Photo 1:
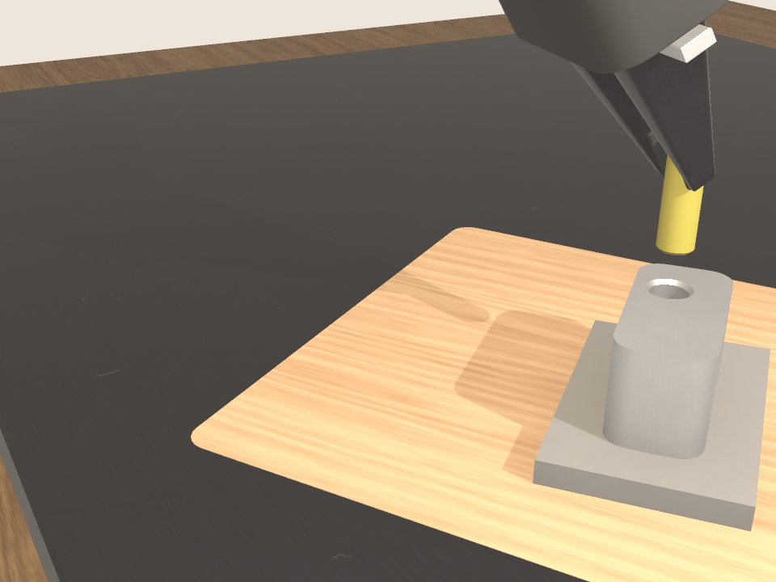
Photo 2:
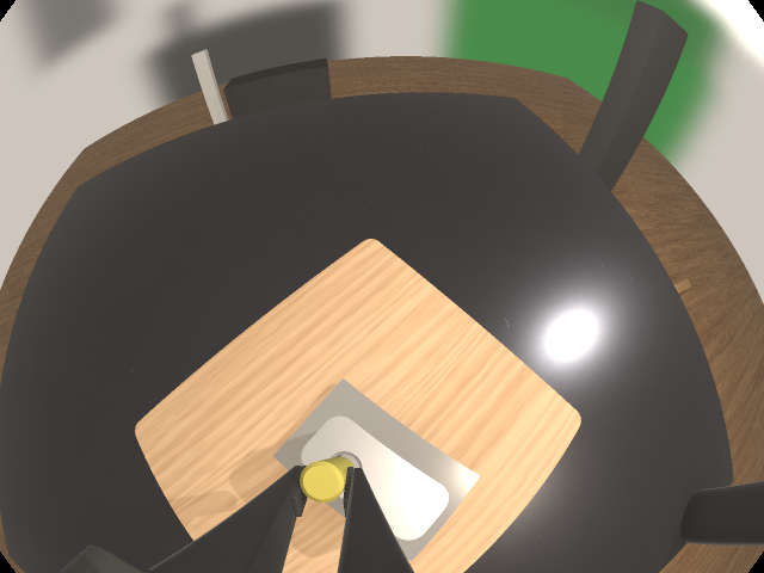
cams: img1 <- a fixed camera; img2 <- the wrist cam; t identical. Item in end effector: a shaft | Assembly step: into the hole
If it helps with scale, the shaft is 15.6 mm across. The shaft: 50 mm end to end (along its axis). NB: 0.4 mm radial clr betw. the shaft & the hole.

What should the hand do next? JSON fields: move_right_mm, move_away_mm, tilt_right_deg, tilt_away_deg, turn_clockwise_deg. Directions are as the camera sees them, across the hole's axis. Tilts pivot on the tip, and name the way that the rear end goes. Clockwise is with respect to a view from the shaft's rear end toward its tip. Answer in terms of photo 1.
{"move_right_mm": 0.0, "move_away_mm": 0.1, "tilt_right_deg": 0, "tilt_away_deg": 0, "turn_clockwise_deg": 0}
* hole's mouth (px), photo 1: x=669, y=288
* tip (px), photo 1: x=674, y=249
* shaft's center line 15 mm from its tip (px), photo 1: x=679, y=215
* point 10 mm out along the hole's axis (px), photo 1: x=672, y=267
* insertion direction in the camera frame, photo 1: [-0.01, 0.90, 0.43]
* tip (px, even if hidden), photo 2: x=340, y=471
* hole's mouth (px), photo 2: x=344, y=468
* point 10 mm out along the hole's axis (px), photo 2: x=342, y=469
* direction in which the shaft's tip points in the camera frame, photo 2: [0.00, 0.52, 0.85]
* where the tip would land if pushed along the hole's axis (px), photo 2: x=344, y=468
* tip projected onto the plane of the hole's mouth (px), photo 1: x=669, y=288
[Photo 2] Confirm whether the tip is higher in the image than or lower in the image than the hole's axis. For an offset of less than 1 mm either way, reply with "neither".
neither
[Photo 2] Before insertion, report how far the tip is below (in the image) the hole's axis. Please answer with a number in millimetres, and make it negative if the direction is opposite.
0
